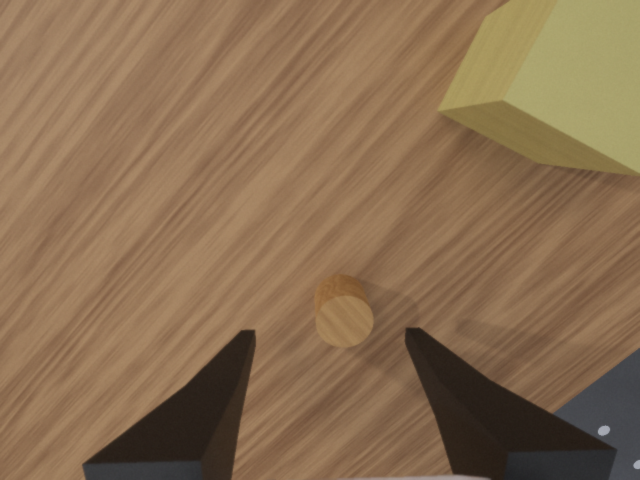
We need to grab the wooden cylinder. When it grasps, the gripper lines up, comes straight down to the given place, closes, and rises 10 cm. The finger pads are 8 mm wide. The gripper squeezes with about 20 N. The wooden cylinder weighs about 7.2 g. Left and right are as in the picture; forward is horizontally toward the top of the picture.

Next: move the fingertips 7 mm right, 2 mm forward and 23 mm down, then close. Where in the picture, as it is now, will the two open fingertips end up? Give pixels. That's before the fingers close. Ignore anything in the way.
(277, 305) and (407, 303)

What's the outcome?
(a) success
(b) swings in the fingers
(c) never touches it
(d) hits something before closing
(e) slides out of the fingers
a

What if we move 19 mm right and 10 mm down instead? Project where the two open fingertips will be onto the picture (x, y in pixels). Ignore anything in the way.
(300, 324) and (440, 322)

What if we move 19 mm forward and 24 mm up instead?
(243, 325) and (426, 323)

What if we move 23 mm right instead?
(311, 335) and (459, 333)
